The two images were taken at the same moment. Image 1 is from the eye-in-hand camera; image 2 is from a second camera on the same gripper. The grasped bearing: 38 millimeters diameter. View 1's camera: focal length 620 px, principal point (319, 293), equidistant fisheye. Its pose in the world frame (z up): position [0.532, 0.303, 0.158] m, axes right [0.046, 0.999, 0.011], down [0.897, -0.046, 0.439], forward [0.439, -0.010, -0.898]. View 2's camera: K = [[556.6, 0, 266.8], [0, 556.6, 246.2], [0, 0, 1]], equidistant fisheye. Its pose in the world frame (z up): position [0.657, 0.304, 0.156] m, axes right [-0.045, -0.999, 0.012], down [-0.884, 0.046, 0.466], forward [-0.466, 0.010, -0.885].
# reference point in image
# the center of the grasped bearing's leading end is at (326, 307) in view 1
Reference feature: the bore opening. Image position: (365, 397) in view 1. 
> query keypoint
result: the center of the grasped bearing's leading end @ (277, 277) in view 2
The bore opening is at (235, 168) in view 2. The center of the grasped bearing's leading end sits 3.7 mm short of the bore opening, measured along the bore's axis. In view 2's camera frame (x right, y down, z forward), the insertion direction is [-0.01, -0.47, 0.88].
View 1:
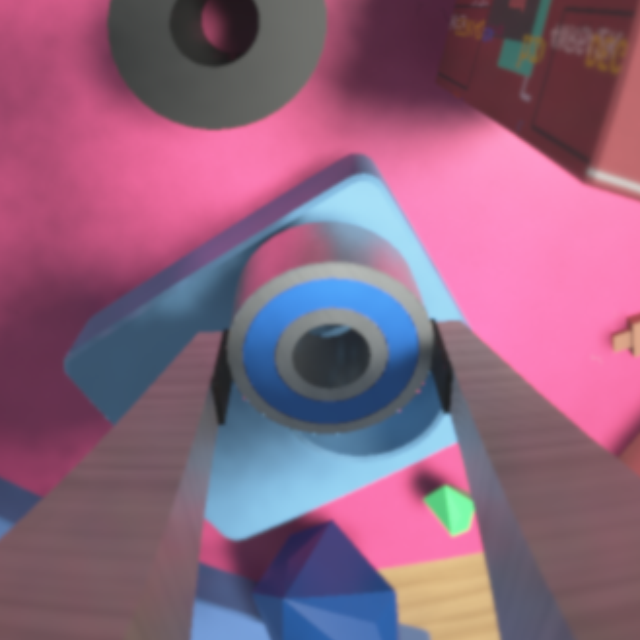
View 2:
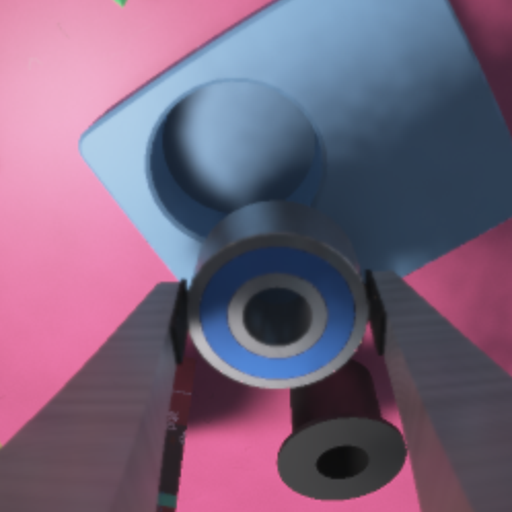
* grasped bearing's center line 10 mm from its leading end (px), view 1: (329, 333)
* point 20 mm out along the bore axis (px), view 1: (372, 453)
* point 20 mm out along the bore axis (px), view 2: (231, 204)
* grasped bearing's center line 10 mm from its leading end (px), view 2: (277, 298)
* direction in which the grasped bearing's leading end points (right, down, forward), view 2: [0.02, -0.42, 0.91]
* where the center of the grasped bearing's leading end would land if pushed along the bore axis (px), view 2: (276, 269)
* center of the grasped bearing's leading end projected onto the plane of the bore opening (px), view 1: (326, 298)

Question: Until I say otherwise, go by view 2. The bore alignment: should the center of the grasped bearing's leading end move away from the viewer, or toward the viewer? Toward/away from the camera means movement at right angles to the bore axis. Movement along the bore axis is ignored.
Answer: toward

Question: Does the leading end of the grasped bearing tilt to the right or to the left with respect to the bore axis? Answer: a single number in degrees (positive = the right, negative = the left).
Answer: 2

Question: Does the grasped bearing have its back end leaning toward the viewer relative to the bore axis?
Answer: yes

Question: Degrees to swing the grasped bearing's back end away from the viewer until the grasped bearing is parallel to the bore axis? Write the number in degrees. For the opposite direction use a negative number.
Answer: 3
